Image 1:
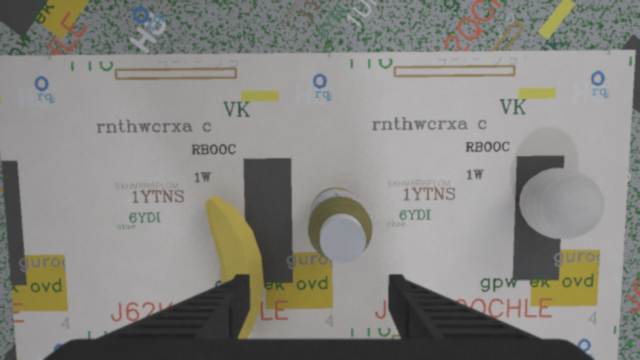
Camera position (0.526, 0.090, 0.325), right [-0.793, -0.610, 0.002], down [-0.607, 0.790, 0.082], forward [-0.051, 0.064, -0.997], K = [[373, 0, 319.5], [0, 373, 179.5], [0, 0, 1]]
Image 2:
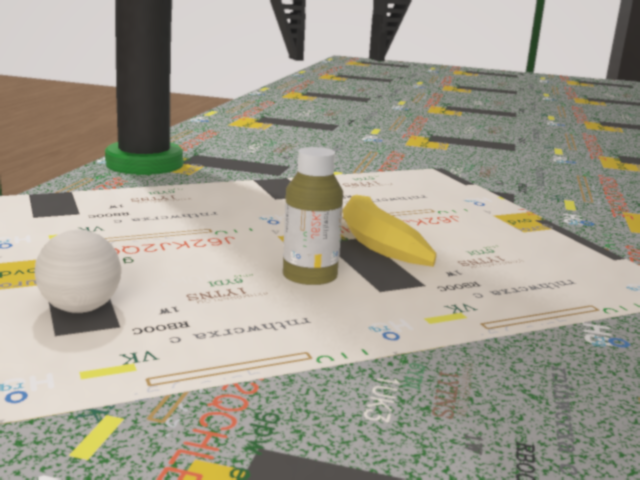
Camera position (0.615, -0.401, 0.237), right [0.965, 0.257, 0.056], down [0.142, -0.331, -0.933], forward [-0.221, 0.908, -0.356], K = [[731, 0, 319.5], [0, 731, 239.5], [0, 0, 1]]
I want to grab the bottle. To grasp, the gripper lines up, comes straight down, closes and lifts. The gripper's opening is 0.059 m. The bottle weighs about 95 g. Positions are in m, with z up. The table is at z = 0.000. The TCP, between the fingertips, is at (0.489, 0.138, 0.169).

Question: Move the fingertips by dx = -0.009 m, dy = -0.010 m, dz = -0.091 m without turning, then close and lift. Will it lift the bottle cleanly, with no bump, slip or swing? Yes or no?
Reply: Yes
